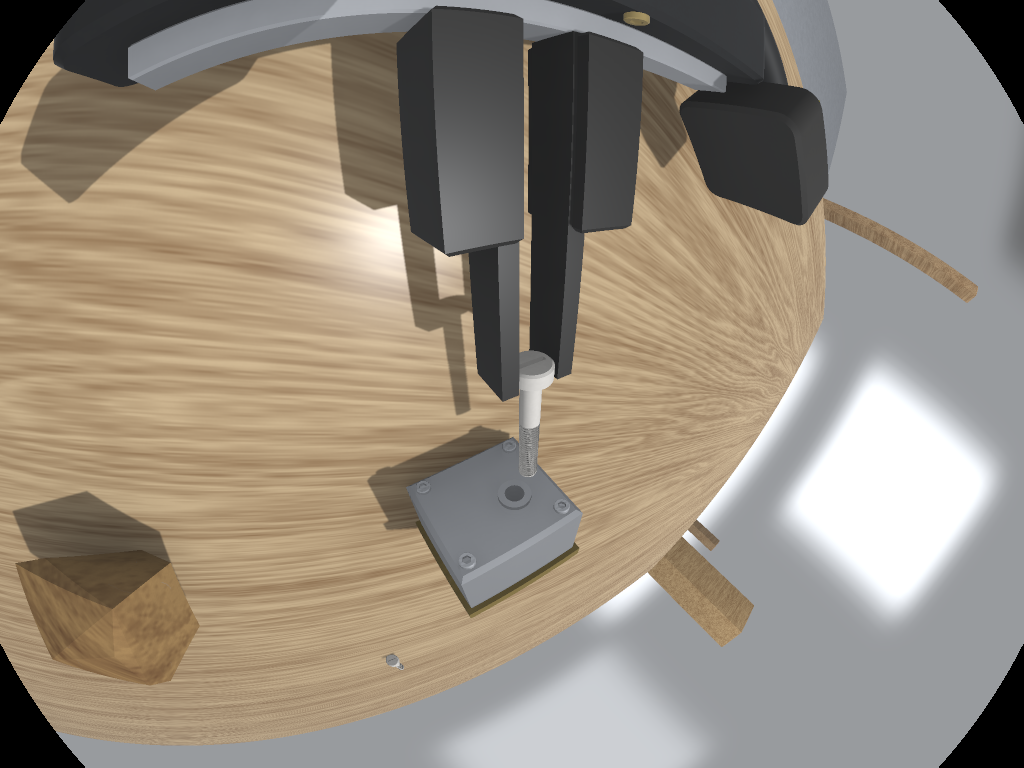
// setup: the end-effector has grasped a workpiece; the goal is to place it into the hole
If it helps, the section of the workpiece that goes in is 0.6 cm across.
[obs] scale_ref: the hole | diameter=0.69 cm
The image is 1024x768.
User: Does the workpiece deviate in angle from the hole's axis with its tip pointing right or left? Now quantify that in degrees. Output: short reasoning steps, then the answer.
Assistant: Tip at (527, 470)
30 mm back along its center line: (530, 401)
If it were straight, that would be at (530, 401)
The difference has a component of 0.0 px right
At about 3.79 px/mm, that's 0.0 / 3.79 = 0.0 mm
Its rear end leans asin(0.0 / 30) = 0° that way
Final answer: 0°
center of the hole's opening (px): (514, 493)
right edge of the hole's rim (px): (524, 493)
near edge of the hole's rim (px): (514, 501)
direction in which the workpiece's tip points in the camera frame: [0.01, 0.77, 0.63]
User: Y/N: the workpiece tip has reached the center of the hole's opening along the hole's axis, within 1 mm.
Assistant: no
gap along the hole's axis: 12.5 mm
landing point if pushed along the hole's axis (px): (526, 491)
